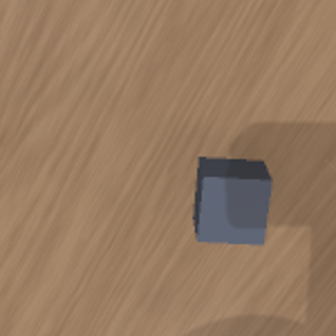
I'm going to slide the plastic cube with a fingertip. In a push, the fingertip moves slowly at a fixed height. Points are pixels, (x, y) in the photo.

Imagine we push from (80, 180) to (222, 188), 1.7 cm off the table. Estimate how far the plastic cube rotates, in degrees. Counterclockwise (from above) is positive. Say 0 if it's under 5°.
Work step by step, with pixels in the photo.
In the photo, it goes mostly right.
The center of mass is at (230, 200). Projected to the push's height, it's at (232, 205).
The push's line passes above the center of mass.
Pushing right, above the center of mass, turns it clockwise.
Answer: -34
